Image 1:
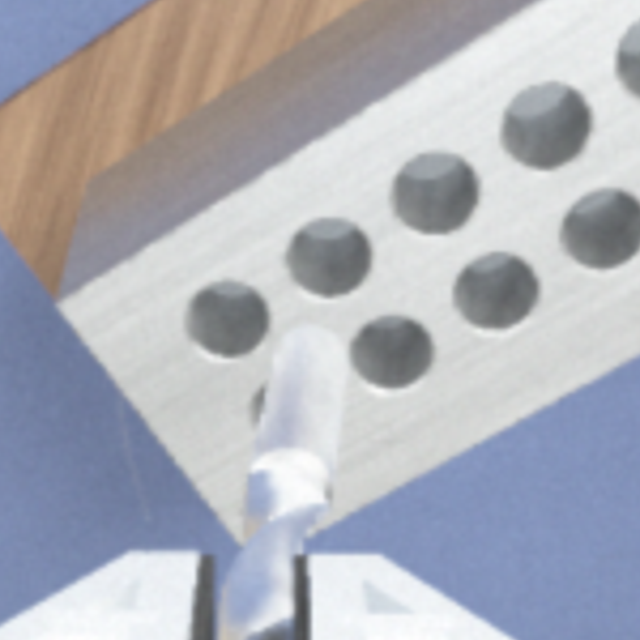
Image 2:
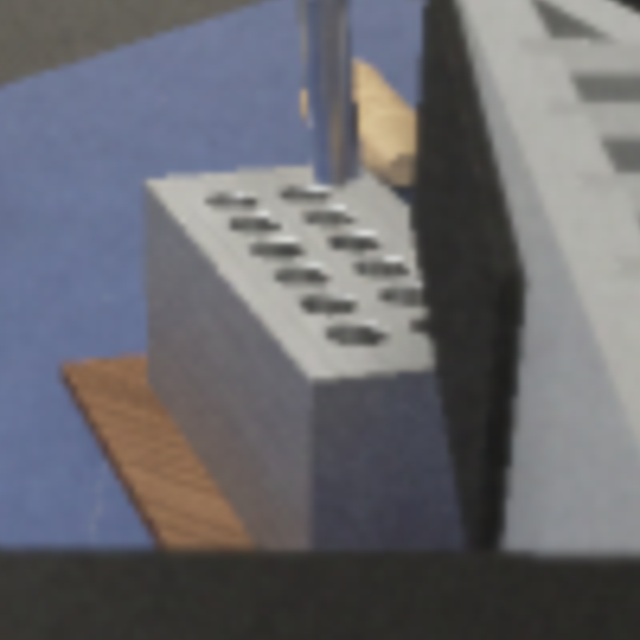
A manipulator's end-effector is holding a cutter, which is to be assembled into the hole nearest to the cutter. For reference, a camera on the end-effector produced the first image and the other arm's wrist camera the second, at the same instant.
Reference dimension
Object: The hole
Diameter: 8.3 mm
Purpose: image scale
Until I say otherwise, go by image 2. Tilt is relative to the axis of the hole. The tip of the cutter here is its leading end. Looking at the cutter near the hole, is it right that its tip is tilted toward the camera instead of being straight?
No

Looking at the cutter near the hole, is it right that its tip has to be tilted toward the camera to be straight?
Yes
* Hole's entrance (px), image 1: (329, 260)
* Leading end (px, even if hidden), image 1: (311, 359)
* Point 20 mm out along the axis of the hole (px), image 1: (333, 347)
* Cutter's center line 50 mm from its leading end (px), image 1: (266, 626)
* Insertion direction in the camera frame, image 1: [0.01, -0.57, 0.82]
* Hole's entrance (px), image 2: (329, 303)
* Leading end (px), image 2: (338, 181)
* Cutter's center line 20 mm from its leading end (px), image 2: (326, 42)
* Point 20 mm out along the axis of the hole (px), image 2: (330, 167)
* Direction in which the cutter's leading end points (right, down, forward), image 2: [0.11, 0.94, 0.31]
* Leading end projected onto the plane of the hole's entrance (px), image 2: (337, 309)
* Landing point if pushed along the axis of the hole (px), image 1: (309, 277)
